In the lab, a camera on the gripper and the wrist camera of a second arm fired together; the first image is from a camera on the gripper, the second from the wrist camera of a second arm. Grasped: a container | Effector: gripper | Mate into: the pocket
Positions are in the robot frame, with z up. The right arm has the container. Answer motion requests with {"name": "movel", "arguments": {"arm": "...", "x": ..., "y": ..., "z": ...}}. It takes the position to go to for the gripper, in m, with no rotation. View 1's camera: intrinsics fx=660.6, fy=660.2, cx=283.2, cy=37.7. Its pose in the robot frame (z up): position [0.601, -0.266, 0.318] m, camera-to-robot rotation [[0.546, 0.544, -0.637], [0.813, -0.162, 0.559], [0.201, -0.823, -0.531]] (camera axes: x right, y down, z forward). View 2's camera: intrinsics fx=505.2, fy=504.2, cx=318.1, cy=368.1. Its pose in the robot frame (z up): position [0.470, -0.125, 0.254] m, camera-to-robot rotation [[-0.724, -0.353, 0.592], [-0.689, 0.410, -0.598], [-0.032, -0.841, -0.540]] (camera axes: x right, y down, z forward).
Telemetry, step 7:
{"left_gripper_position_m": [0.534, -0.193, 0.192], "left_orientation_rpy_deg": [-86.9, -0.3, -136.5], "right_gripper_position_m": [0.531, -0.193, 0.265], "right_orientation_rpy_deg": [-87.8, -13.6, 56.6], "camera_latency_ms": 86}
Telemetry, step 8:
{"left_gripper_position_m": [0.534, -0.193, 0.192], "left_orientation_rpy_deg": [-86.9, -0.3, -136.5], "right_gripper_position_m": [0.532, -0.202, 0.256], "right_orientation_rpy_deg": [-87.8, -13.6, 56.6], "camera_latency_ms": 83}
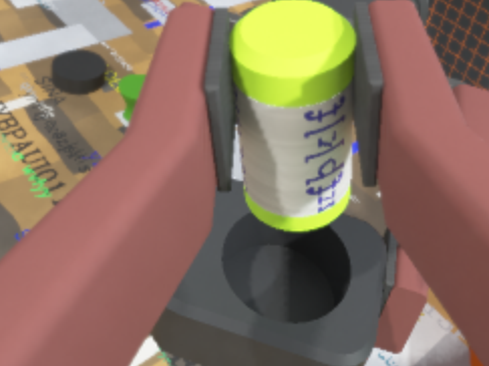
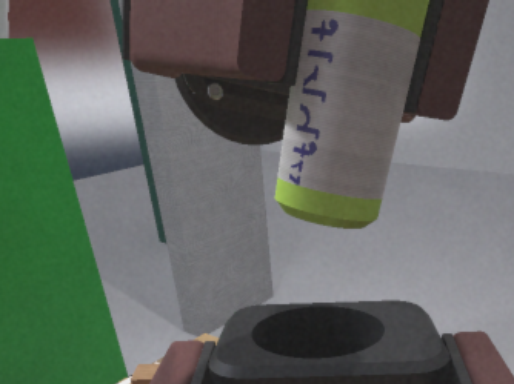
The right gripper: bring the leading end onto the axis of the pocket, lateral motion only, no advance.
{"name": "movel", "arguments": {"arm": "right", "x": 0.533, "y": -0.200, "z": 0.256}}
